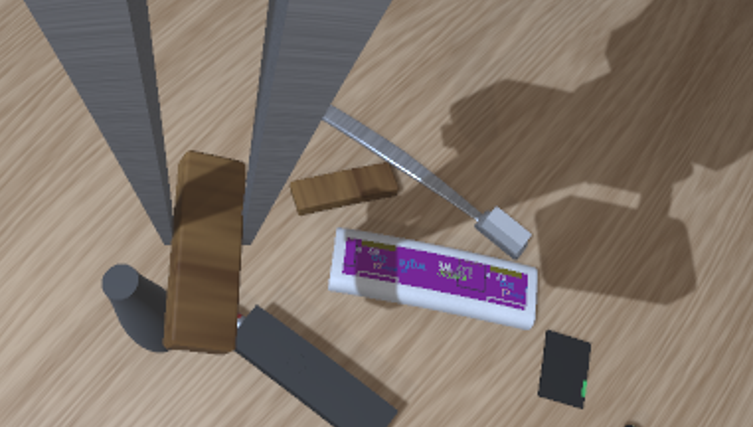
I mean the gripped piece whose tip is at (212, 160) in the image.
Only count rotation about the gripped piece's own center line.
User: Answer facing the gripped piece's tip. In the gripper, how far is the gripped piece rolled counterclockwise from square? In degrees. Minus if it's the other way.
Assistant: 19
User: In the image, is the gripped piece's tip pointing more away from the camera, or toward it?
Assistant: Away
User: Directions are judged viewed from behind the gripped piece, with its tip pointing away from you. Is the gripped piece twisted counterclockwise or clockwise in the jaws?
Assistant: Clockwise
